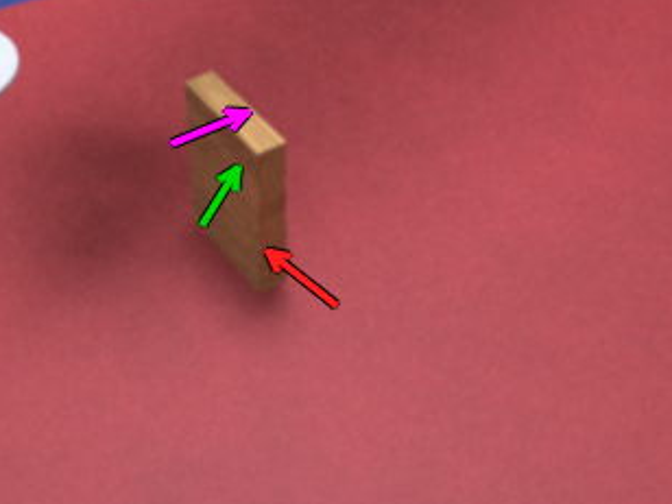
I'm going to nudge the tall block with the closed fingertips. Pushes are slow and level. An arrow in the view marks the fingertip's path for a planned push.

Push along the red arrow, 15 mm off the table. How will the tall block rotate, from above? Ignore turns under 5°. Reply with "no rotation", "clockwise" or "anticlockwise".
no rotation
